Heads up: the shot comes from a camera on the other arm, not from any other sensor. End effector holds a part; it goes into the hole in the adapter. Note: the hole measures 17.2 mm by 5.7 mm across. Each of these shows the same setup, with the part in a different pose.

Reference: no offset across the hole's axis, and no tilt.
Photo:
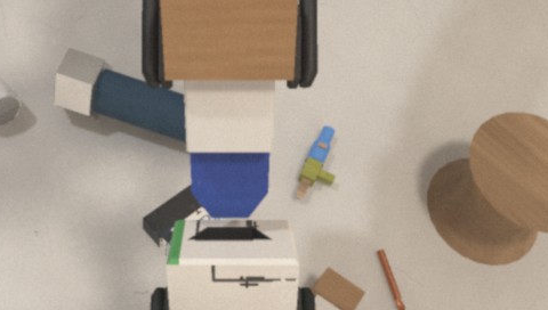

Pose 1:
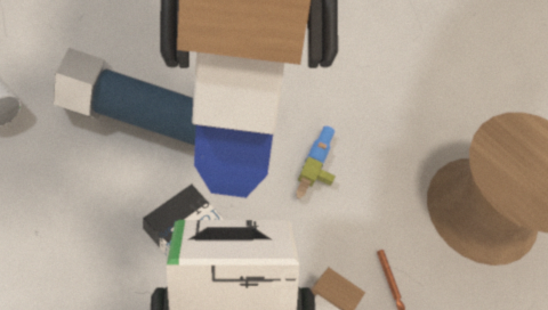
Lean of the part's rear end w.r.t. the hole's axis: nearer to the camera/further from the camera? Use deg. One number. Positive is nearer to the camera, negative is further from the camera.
0
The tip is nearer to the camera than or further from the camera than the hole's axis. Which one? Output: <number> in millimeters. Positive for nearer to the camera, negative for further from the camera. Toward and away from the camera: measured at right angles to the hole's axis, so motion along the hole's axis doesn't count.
-5.2
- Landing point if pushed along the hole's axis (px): (229, 222)
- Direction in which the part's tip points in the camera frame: [-0.10, 0.85, 0.52]

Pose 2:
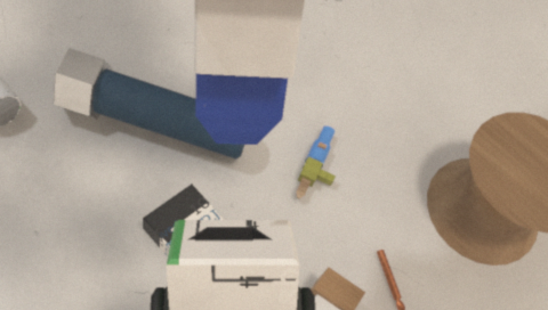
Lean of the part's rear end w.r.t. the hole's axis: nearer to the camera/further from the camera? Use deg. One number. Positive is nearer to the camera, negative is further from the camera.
14
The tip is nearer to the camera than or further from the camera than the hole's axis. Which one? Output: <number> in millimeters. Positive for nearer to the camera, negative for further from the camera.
3.9
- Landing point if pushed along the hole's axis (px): (236, 241)
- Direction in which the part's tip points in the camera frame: [-0.06, 0.70, 0.71]

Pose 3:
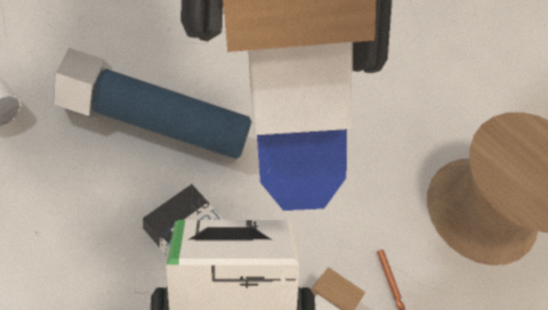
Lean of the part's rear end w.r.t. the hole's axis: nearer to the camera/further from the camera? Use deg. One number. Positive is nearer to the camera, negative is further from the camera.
-2
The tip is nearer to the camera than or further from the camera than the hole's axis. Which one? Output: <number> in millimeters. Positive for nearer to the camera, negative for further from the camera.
9.5
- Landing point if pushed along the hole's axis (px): (299, 256)
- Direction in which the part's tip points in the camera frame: [0.09, 0.87, 0.48]

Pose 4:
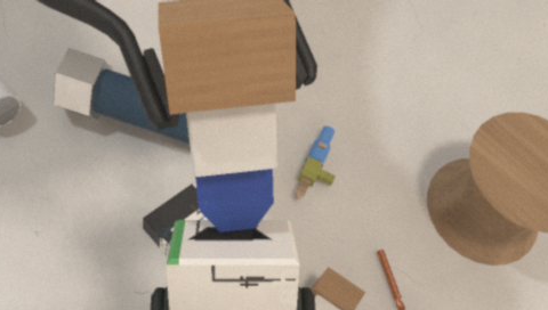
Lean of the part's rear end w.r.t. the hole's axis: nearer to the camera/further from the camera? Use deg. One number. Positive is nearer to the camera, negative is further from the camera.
5
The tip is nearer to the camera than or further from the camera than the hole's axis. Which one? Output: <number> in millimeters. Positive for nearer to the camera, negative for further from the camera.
-1.4
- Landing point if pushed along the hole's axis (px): (237, 230)
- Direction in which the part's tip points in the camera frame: [0.07, 0.81, 0.59]

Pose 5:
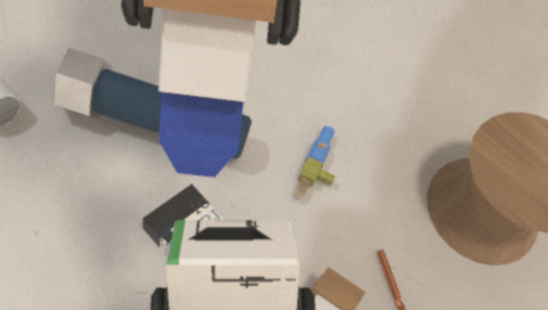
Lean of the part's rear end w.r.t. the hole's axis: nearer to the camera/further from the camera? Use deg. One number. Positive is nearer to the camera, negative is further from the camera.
-5
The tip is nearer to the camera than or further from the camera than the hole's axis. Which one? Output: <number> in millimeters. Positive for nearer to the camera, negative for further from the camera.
-1.2
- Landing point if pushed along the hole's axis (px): (198, 231)
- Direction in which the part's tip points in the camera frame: [-0.12, 0.89, 0.43]

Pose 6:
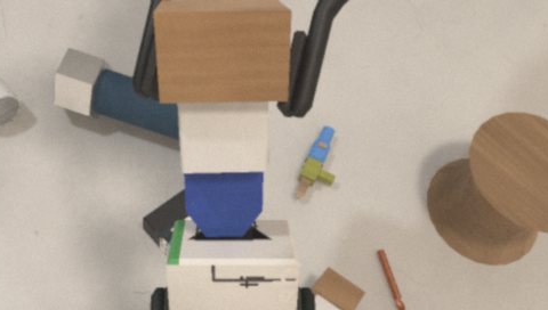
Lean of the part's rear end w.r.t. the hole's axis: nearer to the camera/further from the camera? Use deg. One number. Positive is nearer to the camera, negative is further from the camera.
-1
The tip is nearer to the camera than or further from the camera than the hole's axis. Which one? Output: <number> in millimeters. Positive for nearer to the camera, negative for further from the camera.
1.9
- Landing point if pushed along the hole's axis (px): (224, 237)
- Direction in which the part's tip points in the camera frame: [0.01, 0.86, 0.51]

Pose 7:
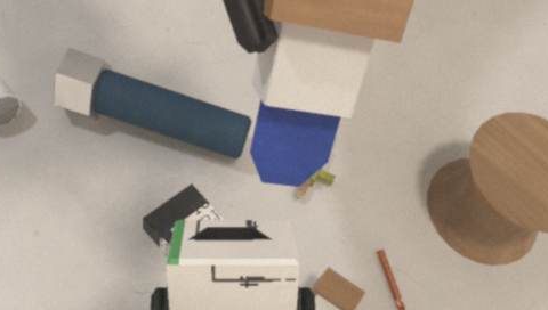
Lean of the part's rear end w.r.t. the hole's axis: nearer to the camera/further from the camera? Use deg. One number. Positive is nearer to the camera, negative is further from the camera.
0
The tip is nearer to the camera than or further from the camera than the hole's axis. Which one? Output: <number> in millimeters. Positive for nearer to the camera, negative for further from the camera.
3.3
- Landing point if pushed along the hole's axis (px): (276, 241)
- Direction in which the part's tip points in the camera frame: [-0.18, 0.83, 0.52]
